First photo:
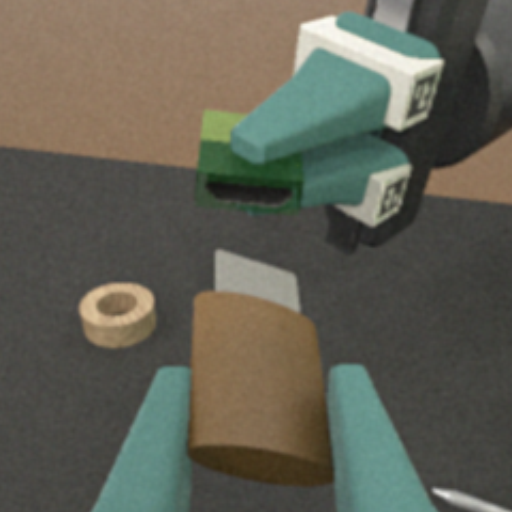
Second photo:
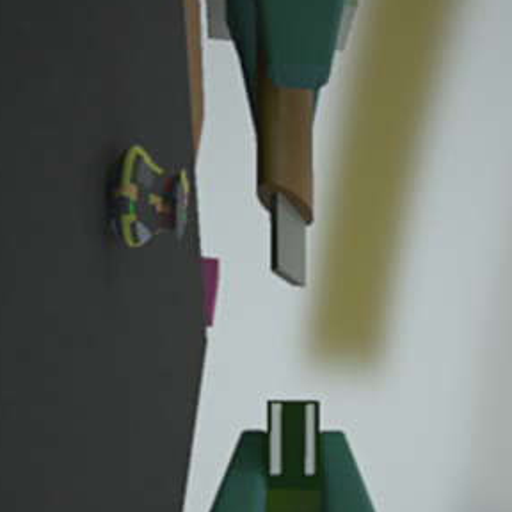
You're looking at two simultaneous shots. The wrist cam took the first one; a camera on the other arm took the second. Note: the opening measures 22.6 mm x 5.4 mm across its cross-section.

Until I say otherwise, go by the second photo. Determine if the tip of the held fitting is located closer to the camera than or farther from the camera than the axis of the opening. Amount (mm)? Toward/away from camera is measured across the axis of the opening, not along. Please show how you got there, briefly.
The second photo: tip at [287, 278], opening at [293, 402]
The first photo: tip at [254, 266], opening at [249, 194]
Let g be the gap along the axis, d the offset away from the second photo's camera, and s the offset to the right in the second photo
s ≈ -1.5 mm
In the second photo it looks 27.9 mm out along the axis: 1.0 g - 0.03 d = 27.9
In the first photo it looks 1.4 mm across the axis (right is positive): -1.0 d + 0.08 s = 1.4
Solving: g = 27.9 mm, d = -1.5 mm
Answer: Closer, 1.5 mm
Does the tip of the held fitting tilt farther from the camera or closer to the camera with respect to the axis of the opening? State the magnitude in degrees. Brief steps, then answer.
Tip at [287, 278]
30 mm back along its center line: [286, 148]
If it were straight, that would be at [288, 151]
The difference has a component of 2.3 px closer to the camera
At about 2.25 px/mm, that's 2.3 / 2.25 = 1.0 mm
Its back end leans asin(1.0 / 30) = 2° that way, so its tip points farther from the camera
Answer: Farther, 2°
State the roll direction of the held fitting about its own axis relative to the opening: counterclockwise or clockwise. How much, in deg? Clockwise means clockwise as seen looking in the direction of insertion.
Clockwise, 18°
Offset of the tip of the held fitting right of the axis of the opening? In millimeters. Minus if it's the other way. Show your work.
Tip at [287, 278], opening at [293, 402]
Gap along the axis ≈ 27.8 mm
Pushed straight in, it lands at [286, 402]
Its miss has a component of 6.8 px left
Scale that way ≈ 4.49 px/mm
Offset = 6.8 / 4.49 = 1.5 mm
Answer: -1.5
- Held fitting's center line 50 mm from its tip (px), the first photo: [264, 451]
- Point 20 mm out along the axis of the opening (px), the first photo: [248, 240]
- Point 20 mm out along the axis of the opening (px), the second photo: [294, 314]
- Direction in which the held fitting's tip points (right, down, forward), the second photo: [0.01, 1.00, -0.05]
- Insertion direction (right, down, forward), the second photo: [-0.01, 1.00, -0.08]
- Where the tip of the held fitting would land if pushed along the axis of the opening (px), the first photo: [254, 200]
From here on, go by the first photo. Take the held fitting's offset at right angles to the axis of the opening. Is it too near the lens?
No
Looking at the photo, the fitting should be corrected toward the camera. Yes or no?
Yes
